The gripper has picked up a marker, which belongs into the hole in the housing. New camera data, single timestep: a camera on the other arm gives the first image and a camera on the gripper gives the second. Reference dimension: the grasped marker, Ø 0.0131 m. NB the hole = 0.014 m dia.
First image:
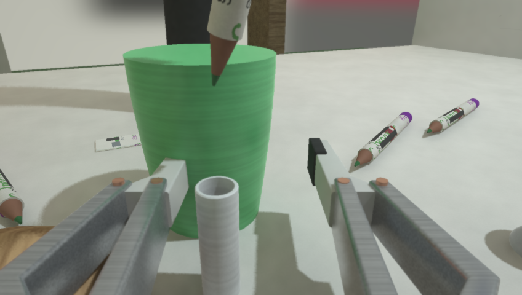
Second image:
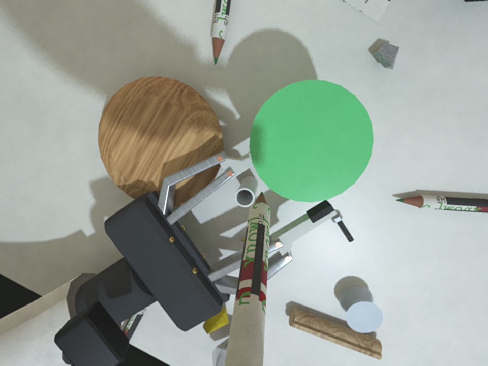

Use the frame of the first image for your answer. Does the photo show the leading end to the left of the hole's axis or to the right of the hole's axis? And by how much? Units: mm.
1 mm right
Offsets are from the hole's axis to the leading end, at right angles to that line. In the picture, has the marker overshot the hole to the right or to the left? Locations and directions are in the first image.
It has overshot to the right.
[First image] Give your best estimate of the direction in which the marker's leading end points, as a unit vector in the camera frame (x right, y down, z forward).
[-0.27, 0.79, 0.55]
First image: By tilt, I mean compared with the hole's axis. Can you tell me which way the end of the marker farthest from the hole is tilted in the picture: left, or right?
Right
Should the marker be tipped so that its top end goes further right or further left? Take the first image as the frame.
left
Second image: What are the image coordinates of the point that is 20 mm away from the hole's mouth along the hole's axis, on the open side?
(241,204)
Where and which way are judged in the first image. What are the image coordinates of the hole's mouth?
(216,186)
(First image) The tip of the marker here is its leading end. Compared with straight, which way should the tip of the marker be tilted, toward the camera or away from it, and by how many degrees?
Toward the camera, 13°
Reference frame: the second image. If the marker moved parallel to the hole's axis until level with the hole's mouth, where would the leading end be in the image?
(263,182)
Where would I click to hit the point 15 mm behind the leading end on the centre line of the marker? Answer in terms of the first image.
(221,50)
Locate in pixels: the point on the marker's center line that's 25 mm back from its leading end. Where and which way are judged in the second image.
(259,214)
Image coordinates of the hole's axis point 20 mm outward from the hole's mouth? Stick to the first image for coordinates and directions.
(214,138)
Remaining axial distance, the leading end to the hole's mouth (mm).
35 mm
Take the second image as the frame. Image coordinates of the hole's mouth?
(244,197)
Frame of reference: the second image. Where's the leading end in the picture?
(261,192)
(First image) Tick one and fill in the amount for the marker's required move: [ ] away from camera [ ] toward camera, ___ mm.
Toward camera, 21 mm
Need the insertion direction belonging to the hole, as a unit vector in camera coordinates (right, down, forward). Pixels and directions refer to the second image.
[0.11, -0.21, 0.97]
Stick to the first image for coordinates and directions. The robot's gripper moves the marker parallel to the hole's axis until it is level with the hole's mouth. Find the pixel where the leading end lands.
(217,162)
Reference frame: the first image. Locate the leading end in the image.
(213,85)
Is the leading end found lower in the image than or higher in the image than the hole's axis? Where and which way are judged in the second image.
higher
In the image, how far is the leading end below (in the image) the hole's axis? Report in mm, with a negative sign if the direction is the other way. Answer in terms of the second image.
-13
